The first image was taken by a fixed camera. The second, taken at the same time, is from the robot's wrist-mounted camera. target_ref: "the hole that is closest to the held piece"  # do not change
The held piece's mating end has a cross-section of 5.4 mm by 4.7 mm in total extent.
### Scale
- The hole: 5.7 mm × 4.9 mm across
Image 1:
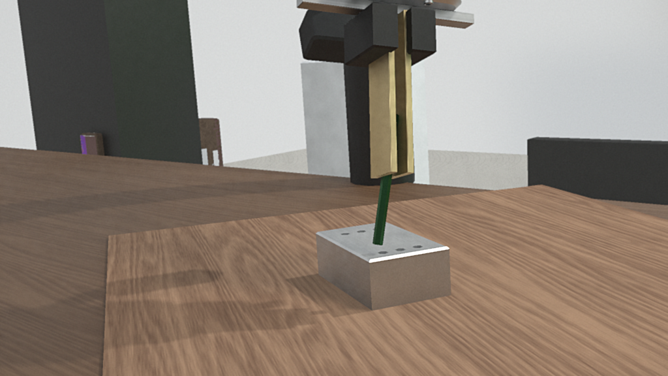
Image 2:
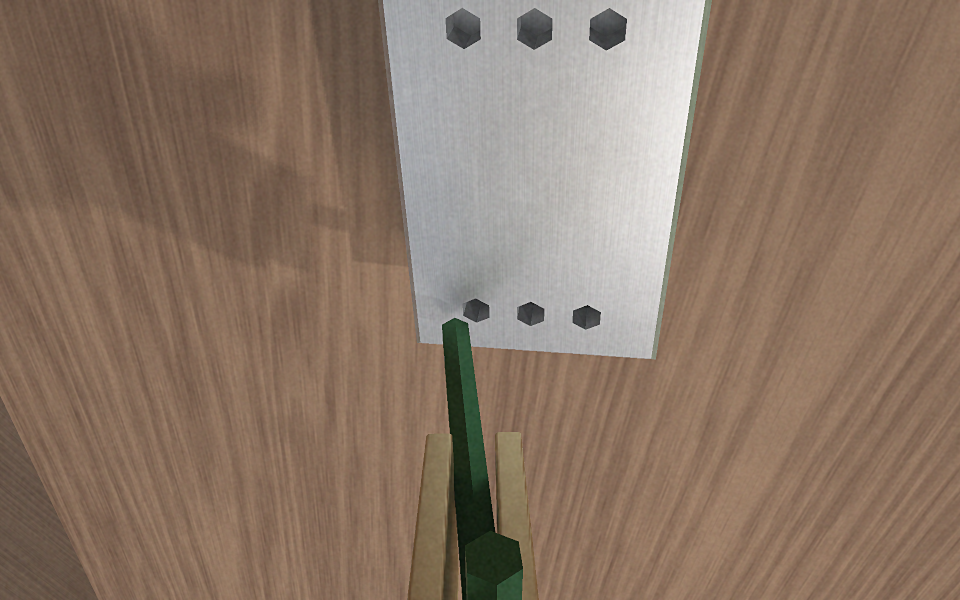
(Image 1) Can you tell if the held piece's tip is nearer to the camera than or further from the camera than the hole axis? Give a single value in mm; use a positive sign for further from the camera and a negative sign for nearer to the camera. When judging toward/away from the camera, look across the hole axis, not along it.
-1.9
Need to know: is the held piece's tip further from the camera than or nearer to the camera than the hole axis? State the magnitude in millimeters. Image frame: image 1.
nearer, 1.9 mm
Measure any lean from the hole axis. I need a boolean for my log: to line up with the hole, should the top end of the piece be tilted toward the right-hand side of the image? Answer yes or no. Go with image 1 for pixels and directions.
no
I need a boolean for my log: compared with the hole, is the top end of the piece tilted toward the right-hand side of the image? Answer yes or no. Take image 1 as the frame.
yes
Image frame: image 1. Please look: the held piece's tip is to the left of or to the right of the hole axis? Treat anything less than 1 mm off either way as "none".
left
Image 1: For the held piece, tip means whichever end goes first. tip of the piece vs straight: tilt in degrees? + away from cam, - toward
-9°
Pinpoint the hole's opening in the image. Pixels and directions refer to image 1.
(383,252)
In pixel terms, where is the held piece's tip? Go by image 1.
(377,244)
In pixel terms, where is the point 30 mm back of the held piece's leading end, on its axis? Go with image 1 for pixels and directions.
(385,186)
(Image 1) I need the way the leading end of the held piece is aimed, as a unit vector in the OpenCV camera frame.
[-0.13, 0.99, 0.03]
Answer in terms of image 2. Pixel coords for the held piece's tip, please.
(455,328)
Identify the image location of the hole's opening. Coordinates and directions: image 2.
(476,310)
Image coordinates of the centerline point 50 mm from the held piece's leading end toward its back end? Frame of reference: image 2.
(480,574)
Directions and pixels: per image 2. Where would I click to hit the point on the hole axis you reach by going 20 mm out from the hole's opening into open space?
(457,387)
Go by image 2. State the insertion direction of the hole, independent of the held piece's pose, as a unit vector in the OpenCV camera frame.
[0.15, -0.59, 0.79]
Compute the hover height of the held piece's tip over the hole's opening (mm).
4.8 mm
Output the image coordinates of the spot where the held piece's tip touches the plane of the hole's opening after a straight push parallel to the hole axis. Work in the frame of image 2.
(459,312)
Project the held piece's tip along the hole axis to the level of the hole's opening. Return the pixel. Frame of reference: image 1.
(378,253)
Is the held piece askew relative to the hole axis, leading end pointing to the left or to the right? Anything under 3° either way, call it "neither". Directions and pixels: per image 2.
left
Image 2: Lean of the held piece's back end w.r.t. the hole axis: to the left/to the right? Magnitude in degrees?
right, 12°
